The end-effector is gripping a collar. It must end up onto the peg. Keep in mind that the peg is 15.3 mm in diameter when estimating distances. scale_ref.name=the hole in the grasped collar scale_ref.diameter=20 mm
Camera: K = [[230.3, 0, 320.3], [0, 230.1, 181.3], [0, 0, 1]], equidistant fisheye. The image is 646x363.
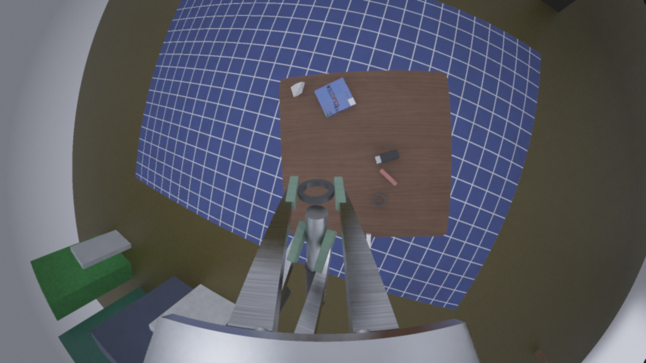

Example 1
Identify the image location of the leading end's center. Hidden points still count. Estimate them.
(316, 193)

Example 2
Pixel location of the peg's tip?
(316, 212)

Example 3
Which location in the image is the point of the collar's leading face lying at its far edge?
(316, 183)

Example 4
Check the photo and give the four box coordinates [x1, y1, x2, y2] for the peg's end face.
[305, 205, 327, 219]

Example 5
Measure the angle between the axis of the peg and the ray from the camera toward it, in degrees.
49.3 deg

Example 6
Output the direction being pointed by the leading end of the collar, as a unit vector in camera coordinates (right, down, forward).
[0.04, 0.85, 0.53]

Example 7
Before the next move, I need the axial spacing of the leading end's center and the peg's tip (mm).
1.1 mm

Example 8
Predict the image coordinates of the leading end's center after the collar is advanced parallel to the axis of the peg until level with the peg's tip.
(316, 194)

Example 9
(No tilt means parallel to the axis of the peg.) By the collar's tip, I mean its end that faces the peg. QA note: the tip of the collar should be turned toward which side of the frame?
Left

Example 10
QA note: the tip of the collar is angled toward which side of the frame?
Right

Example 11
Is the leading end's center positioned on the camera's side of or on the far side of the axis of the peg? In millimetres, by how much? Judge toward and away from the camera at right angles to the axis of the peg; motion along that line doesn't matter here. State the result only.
Far side, 19.8 mm

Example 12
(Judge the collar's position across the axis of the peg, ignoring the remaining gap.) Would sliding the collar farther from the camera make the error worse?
Yes

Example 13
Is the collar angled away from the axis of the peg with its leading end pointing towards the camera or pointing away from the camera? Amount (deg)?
Towards, 1.3 deg
